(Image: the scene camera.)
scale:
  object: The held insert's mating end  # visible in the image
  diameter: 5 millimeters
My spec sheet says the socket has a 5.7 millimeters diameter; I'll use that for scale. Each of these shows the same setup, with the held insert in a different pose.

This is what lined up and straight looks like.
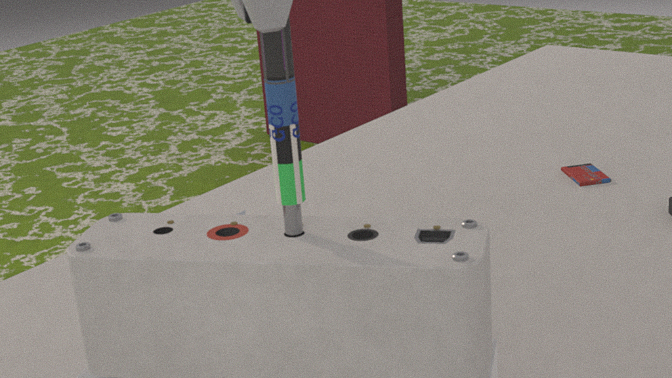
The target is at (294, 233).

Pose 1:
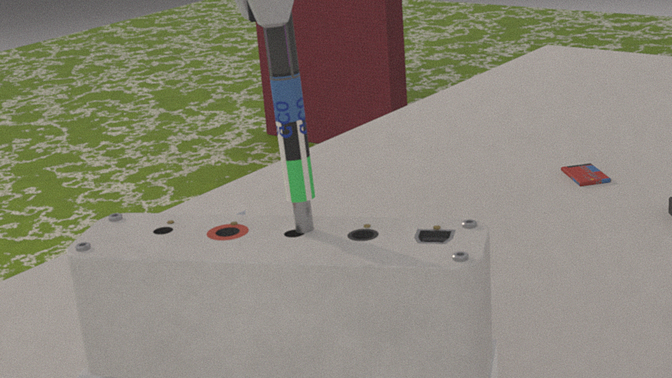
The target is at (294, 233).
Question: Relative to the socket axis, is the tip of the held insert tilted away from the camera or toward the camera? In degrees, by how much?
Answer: toward, 4 degrees
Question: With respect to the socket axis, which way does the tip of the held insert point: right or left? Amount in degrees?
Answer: right, 2 degrees
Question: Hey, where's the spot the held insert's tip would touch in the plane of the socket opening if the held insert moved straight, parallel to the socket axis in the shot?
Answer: (305, 231)

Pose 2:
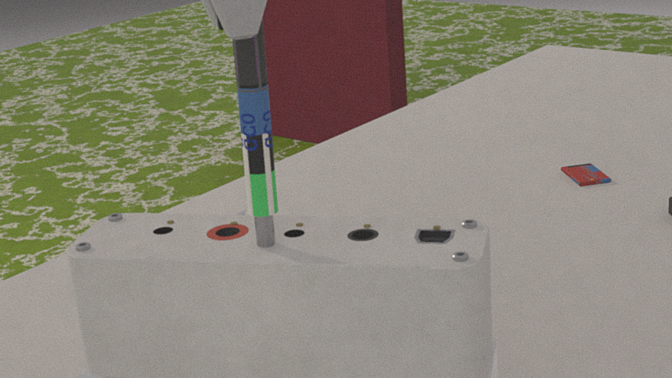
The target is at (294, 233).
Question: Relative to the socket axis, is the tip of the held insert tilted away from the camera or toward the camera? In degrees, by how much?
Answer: toward, 2 degrees
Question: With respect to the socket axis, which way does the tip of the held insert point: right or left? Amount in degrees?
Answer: left, 1 degree
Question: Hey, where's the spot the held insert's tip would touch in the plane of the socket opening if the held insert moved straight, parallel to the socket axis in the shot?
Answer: (266, 245)

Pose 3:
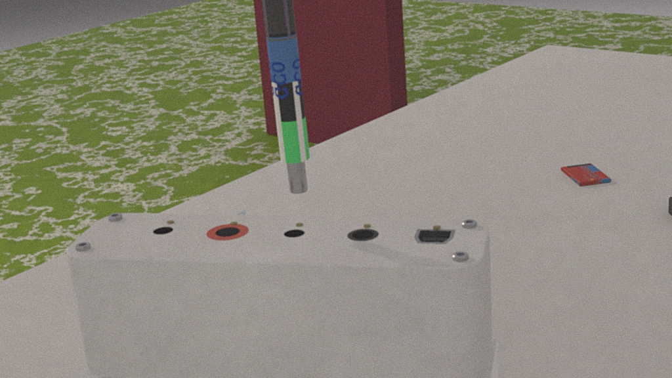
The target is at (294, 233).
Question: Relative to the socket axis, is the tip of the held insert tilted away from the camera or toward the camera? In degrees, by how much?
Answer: toward, 1 degree
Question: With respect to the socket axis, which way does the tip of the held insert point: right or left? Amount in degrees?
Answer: right, 1 degree
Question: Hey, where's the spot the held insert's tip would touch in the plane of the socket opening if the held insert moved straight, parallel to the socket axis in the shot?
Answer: (302, 225)

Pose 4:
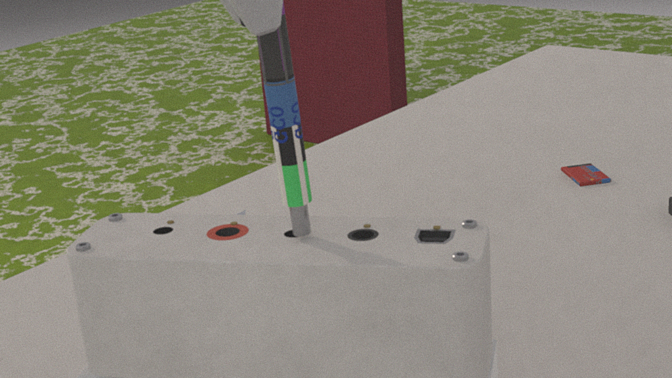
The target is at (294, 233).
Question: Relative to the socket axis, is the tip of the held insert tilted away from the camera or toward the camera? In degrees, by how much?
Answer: away, 1 degree
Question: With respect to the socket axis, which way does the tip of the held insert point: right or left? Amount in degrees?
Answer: right, 3 degrees
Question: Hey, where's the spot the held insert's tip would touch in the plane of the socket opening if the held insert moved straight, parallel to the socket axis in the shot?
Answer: (302, 237)

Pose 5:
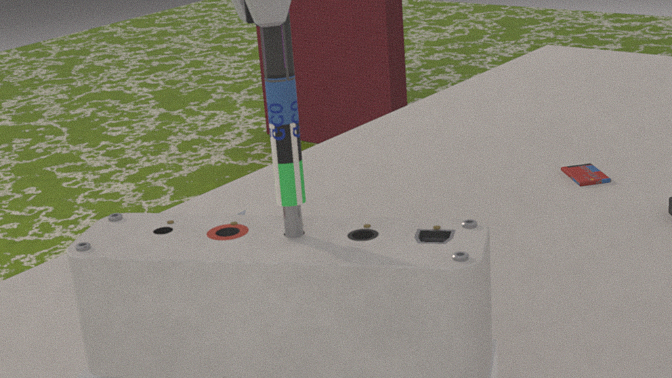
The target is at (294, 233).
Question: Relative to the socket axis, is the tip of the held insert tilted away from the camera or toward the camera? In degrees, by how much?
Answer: toward, 6 degrees
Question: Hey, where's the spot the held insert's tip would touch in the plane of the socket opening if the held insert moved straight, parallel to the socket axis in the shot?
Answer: (294, 236)
